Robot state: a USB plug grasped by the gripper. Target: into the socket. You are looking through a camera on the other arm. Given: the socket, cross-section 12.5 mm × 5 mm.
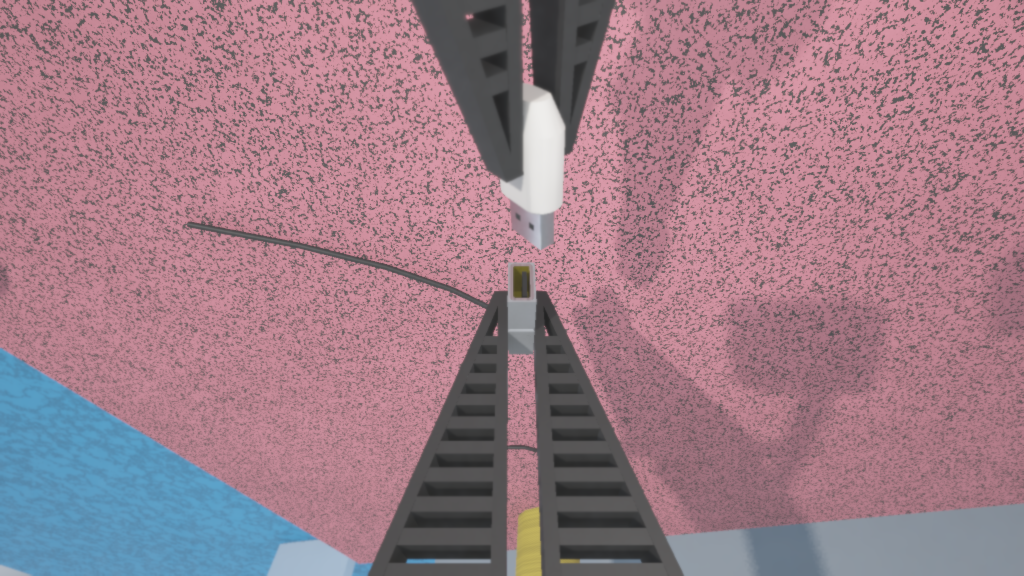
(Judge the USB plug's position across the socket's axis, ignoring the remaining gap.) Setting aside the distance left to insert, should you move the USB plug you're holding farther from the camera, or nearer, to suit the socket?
Farther

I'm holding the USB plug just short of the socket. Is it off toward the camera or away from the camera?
It's off toward the camera.

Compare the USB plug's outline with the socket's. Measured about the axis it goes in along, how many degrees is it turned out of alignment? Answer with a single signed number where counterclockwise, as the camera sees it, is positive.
+38 degrees

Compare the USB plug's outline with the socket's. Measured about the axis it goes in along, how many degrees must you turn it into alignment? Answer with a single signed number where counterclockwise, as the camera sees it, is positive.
-38 degrees

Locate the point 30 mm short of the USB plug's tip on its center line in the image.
x=528, y=124

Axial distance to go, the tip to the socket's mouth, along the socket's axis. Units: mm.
20.0 mm

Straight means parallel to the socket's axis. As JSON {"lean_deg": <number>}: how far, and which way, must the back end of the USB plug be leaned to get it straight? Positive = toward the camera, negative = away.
{"lean_deg": 4}

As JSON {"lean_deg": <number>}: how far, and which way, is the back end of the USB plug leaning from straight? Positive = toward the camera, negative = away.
{"lean_deg": -4}

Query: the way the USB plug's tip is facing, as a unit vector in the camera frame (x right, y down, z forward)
[0.06, 0.70, 0.71]

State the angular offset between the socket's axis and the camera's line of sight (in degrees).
41 degrees

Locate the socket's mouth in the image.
x=521, y=281

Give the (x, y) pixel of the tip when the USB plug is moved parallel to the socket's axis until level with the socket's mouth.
x=529, y=286

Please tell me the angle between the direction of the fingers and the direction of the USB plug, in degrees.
0 degrees

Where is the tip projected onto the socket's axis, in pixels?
x=522, y=230

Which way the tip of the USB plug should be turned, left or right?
It should be turned to the left.

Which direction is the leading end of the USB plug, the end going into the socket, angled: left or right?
right

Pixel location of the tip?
x=532, y=235
